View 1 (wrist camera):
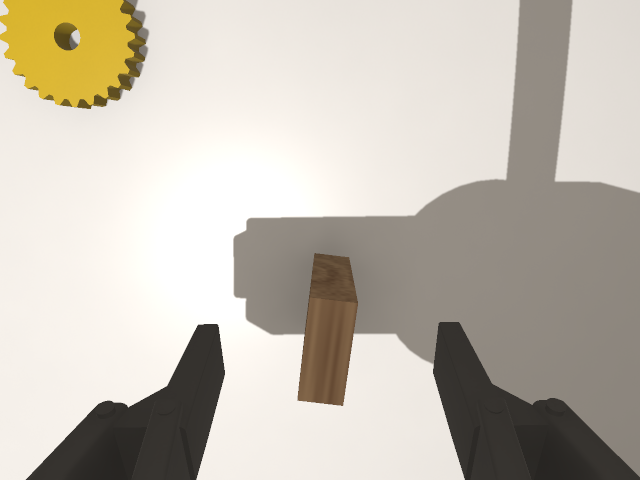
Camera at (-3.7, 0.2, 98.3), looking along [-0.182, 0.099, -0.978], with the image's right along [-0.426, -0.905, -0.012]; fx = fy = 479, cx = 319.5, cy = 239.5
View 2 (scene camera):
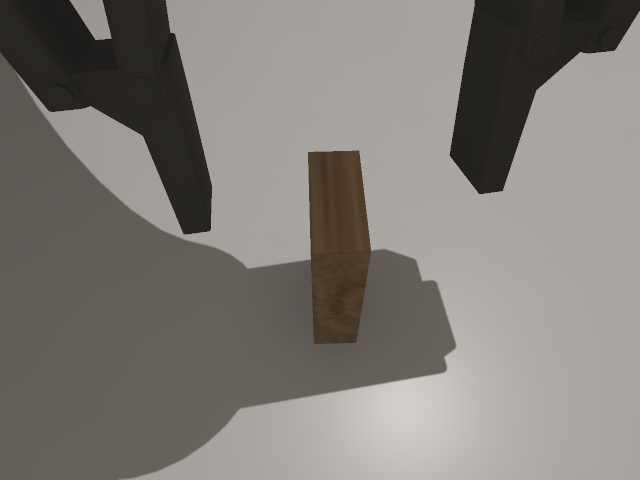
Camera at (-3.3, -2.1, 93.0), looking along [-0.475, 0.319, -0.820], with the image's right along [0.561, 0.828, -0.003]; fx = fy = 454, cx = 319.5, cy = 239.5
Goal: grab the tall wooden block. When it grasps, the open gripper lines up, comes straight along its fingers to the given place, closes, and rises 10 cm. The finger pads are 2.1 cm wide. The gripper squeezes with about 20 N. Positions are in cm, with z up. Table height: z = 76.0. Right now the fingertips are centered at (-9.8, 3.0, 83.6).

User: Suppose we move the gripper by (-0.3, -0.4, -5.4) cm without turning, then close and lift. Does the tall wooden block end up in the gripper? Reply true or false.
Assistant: true

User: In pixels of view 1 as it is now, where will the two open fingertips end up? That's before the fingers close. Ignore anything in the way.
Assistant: (259, 299) and (418, 297)

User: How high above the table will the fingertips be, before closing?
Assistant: 2.2 cm
